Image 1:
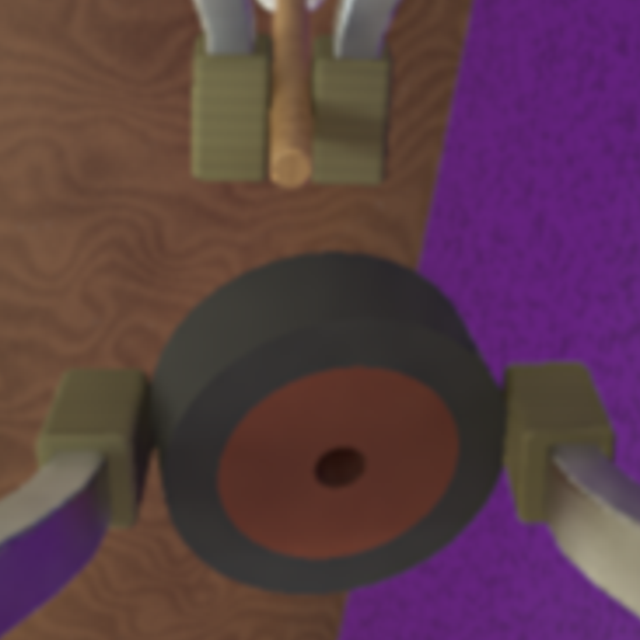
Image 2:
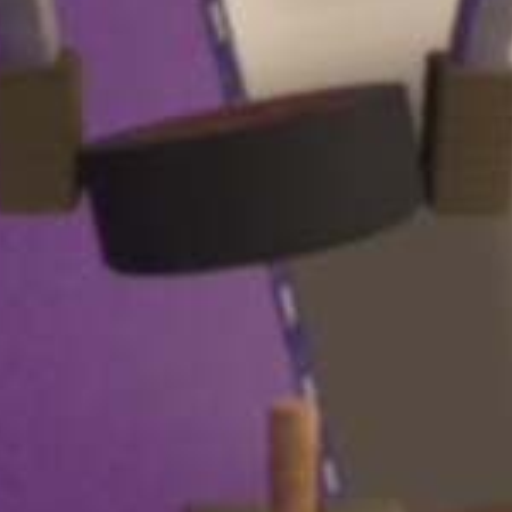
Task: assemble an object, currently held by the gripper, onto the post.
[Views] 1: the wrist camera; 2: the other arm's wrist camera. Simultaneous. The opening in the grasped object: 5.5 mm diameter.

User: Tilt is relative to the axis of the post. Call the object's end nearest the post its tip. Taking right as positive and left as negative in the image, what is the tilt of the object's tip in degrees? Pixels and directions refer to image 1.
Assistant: -10.8°

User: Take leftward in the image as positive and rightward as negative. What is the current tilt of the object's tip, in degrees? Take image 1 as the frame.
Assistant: 10.8°

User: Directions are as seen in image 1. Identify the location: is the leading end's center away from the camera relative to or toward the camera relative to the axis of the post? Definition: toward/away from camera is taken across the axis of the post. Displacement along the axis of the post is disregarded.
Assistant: away

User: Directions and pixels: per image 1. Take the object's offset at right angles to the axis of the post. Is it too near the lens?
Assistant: No

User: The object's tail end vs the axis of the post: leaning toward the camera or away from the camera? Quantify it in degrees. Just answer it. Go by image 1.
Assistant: toward, 0.9°
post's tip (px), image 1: (291, 169)
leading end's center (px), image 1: (313, 389)
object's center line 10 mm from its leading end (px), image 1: (332, 446)
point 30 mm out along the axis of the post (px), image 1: (292, 325)
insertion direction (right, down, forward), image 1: [-0.03, -0.58, 0.81]
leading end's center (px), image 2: (265, 234)
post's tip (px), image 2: (292, 403)
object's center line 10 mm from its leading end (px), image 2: (247, 145)
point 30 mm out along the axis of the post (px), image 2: (292, 94)
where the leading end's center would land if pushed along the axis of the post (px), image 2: (265, 356)
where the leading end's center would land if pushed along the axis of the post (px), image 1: (311, 318)
